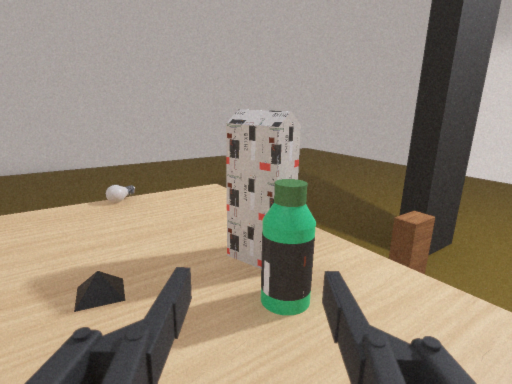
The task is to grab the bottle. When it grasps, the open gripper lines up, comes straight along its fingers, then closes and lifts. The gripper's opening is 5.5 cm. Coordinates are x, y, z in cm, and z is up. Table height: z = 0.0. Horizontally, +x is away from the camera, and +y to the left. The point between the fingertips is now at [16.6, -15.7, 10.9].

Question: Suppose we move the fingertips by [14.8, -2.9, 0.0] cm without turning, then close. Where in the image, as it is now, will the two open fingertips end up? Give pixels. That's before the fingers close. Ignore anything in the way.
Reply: [258, 189] and [321, 190]

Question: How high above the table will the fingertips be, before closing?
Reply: 10.9 cm

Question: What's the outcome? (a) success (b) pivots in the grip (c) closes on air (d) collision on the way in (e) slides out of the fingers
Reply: a
